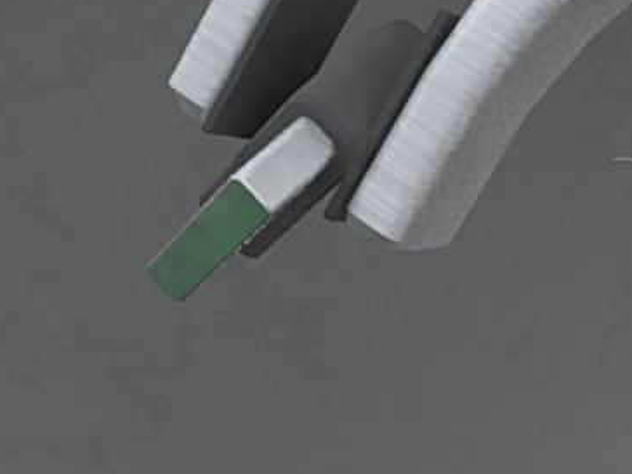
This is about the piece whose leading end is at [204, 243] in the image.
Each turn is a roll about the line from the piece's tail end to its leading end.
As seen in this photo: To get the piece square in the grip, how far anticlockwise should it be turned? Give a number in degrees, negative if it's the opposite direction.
+27
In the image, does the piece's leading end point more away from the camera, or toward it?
toward
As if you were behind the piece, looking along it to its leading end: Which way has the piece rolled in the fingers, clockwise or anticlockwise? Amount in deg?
anticlockwise, 27°
